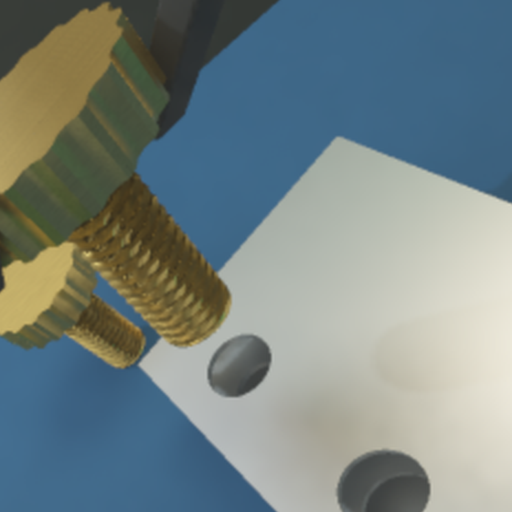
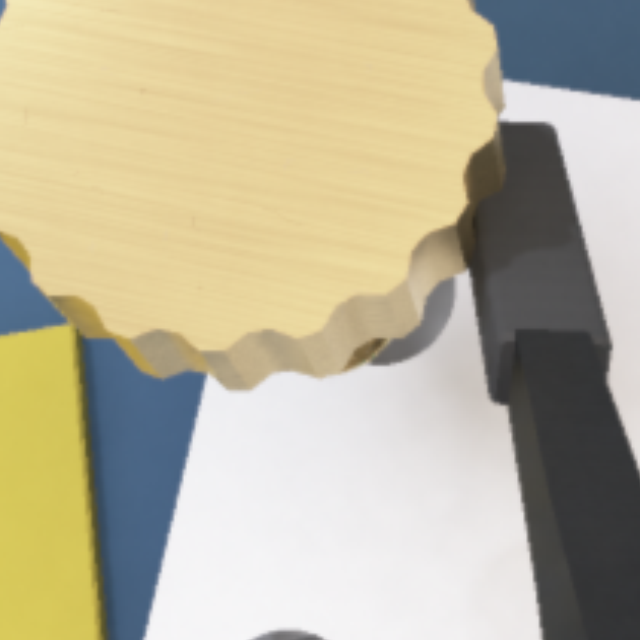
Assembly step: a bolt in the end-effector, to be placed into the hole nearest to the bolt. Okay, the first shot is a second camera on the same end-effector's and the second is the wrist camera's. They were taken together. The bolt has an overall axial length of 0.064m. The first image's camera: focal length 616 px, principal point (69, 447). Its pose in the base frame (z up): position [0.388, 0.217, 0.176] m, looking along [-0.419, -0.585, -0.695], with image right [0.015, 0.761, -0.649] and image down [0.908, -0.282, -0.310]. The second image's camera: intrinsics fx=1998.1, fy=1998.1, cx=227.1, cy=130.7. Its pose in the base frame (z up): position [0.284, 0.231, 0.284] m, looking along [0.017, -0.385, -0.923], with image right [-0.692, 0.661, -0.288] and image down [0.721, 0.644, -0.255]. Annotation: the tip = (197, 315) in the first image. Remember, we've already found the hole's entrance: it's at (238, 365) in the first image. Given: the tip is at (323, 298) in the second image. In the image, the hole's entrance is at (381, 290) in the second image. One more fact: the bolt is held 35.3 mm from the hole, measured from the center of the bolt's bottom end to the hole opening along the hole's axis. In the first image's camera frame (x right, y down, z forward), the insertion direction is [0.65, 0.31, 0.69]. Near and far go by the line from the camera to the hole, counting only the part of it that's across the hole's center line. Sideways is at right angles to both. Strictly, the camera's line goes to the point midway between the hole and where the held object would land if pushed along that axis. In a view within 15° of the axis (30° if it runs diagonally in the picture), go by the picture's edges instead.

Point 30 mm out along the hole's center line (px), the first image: (186, 319)
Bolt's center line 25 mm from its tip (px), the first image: (140, 250)
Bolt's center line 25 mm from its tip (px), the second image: (292, 230)
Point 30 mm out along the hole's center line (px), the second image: (327, 245)
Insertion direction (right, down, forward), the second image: [0.29, 0.26, 0.92]
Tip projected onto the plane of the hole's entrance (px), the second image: (387, 345)
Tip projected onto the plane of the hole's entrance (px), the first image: (259, 371)
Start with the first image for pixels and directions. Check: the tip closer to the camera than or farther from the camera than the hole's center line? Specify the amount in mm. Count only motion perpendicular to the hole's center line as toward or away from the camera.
7 mm closer
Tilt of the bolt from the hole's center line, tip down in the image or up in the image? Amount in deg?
4.6° down
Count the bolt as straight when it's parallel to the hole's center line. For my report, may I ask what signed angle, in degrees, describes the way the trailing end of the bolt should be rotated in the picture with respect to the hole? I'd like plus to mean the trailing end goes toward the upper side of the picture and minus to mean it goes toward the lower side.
-4.6°
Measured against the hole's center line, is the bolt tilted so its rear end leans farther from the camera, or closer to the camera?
Farther
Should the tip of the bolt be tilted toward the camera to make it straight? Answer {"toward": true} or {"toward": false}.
{"toward": false}
